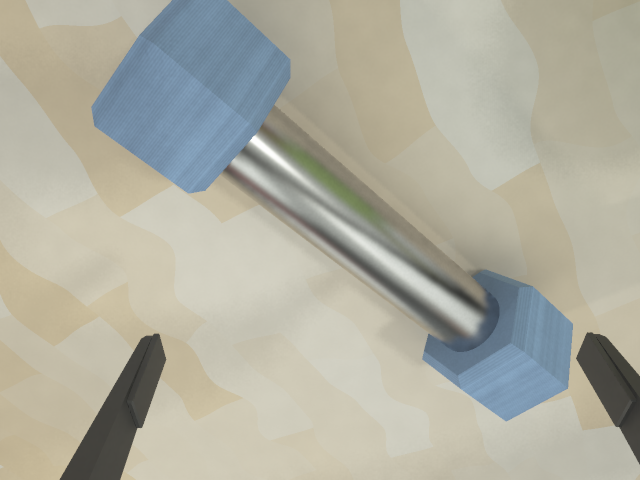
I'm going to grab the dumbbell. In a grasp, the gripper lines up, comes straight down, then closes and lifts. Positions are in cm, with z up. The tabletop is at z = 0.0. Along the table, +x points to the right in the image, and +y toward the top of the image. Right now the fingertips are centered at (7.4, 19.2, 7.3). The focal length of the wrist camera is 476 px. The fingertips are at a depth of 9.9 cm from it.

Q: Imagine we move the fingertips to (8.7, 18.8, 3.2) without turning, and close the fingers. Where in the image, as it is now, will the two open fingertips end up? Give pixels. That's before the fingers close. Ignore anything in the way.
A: (250, 248) and (558, 247)

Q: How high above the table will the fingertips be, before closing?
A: 3.2 cm

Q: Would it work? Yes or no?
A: No

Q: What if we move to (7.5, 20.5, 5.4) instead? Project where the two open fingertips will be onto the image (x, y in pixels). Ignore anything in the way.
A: (177, 245) and (562, 243)

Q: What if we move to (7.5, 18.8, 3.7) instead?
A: (206, 260) and (521, 258)

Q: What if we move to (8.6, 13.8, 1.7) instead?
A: (262, 336) and (498, 335)

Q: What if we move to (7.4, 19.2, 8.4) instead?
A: (147, 389) and (606, 387)

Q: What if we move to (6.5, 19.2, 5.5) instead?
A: (144, 291) and (507, 290)

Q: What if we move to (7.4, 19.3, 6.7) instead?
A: (170, 321) and (569, 320)
